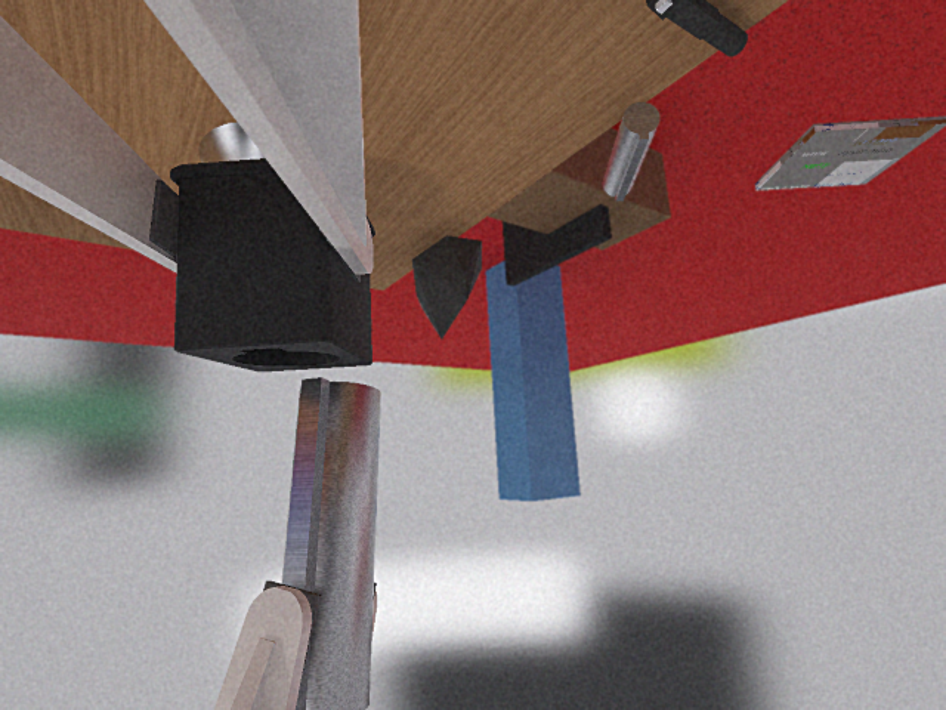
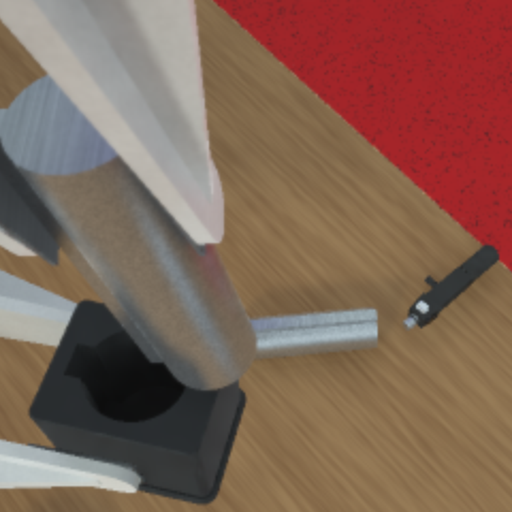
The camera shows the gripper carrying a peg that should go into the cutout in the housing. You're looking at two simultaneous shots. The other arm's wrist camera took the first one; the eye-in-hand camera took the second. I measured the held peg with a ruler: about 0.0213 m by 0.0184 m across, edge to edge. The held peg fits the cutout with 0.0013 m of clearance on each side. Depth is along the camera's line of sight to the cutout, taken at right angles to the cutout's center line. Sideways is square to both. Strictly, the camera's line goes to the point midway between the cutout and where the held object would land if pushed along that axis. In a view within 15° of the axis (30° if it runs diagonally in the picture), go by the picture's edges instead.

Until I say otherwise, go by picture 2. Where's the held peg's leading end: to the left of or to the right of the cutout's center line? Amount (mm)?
15.7 mm right
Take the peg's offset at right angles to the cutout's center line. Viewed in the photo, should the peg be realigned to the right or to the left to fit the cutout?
Left
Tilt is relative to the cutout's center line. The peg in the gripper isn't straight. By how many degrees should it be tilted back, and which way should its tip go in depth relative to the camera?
4.9°, tip away from the camera
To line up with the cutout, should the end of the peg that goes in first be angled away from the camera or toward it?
away
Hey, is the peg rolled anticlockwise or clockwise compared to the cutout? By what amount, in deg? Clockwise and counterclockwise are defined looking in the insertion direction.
13.4° anticlockwise
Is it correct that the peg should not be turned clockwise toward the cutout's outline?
No
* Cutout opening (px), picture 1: (288, 359)
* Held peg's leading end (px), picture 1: (341, 392)
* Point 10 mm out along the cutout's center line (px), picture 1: (288, 407)
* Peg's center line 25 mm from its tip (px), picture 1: (333, 504)
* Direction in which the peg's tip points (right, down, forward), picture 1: [-0.03, -0.94, 0.34]
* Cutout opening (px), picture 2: (135, 374)
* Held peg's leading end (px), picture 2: (212, 348)
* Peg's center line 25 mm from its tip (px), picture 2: (171, 280)
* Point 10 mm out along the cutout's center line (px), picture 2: (126, 352)
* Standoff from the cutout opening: 6.3 mm
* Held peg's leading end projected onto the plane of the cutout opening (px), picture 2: (214, 361)
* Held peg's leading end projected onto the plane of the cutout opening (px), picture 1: (340, 366)
